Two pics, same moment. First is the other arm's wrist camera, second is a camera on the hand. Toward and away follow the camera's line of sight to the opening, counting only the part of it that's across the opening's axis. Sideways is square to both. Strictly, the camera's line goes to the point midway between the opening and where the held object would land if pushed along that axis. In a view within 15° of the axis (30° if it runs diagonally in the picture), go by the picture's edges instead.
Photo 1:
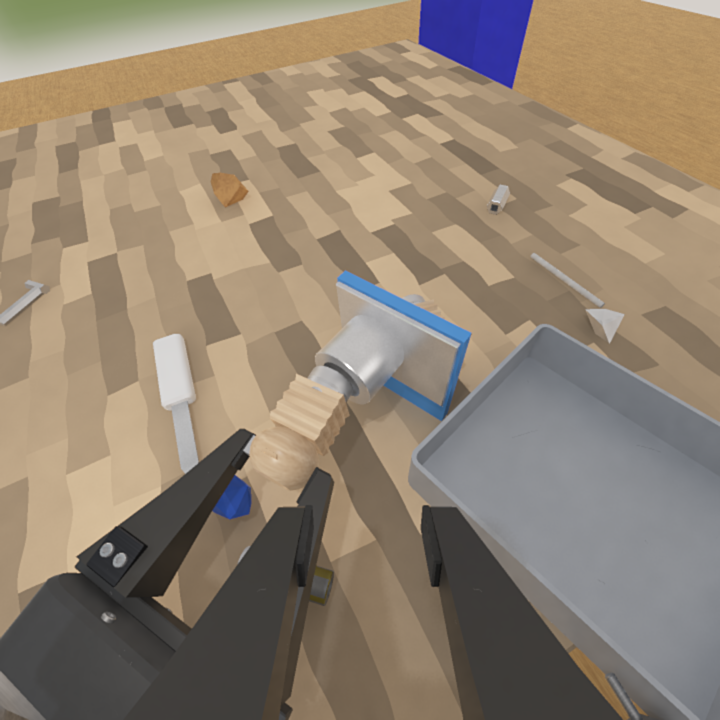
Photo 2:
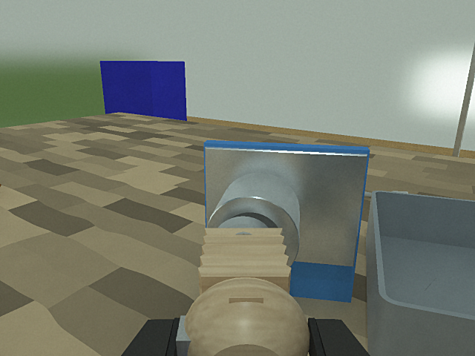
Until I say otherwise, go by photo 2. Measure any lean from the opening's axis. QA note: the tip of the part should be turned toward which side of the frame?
Right

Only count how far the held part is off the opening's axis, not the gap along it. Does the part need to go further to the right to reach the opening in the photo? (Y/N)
Y

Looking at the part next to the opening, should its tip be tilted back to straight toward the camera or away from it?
Its tip should be tilted back away from the camera.

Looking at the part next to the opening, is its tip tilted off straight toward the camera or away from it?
Its tip is tilted off toward the camera.
